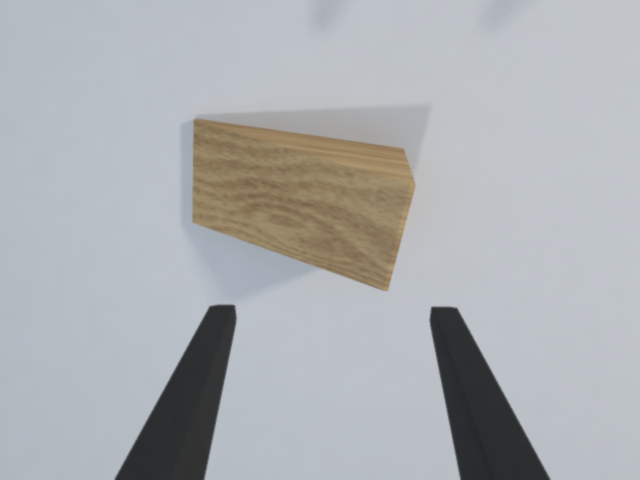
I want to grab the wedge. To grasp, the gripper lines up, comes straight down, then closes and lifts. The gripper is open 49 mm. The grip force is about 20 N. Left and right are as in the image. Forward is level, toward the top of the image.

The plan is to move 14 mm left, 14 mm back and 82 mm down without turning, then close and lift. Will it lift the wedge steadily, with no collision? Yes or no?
No
